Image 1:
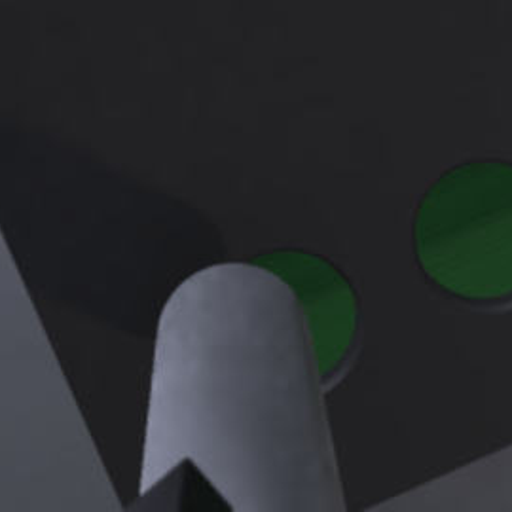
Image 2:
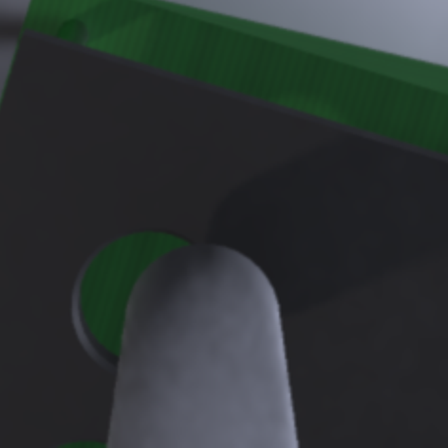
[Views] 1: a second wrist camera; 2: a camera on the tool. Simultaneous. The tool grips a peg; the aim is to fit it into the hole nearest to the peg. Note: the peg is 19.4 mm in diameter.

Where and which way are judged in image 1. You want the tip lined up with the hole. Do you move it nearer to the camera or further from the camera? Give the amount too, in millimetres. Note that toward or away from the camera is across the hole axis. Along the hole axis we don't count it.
Further, 4 mm

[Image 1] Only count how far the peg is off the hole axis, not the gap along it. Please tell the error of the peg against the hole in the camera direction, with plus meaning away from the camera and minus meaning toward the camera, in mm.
-4 mm

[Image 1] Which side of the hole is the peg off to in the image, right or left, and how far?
Left, 7 mm

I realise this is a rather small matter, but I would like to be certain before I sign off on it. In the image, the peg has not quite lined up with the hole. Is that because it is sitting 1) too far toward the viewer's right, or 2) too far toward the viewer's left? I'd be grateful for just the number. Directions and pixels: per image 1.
2

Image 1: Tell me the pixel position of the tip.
[233, 340]

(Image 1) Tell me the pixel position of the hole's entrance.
[286, 325]

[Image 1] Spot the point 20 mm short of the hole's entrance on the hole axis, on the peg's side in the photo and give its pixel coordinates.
[296, 385]

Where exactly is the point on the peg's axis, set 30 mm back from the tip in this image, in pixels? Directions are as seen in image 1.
[238, 448]

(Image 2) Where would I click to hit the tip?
[202, 320]

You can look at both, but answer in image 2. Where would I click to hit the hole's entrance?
[149, 305]

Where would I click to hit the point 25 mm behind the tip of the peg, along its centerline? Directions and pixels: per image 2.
[202, 415]

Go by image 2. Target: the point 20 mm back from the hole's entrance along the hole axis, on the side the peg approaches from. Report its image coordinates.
[143, 371]

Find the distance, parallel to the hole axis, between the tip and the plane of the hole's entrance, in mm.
14 mm

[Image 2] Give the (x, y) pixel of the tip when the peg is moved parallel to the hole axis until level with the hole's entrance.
[202, 279]

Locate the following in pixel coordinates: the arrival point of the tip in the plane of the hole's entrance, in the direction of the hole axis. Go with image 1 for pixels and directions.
[232, 302]

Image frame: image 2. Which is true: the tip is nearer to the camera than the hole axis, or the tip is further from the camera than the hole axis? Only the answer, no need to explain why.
Nearer

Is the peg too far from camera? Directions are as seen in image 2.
No
